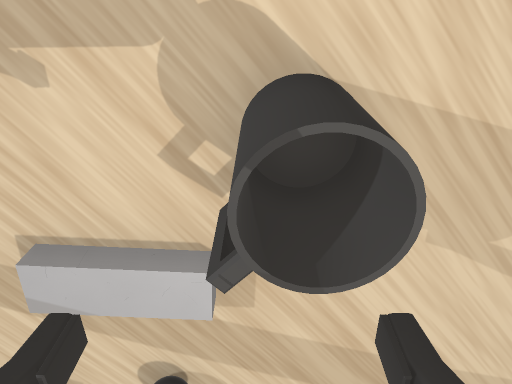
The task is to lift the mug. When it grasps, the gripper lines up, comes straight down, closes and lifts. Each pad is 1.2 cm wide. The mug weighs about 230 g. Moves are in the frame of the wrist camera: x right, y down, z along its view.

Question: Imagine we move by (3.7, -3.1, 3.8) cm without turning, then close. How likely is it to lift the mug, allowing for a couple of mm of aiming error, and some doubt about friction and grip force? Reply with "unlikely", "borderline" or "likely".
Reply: likely

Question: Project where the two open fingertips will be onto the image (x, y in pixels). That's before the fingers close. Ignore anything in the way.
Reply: (218, 217) and (438, 216)

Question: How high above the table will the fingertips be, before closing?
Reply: 9.2 cm

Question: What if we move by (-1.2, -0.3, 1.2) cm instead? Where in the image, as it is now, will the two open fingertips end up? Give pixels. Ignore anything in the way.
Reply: (64, 305) and (327, 305)

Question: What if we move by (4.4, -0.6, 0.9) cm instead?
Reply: (233, 300) and (505, 300)

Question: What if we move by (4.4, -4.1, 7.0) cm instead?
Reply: (239, 192) and (420, 191)

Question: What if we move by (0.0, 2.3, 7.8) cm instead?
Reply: (154, 317) and (327, 317)

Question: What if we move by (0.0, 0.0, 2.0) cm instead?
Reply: (110, 307) and (358, 307)

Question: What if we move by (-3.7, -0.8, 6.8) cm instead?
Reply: (72, 259) and (253, 258)
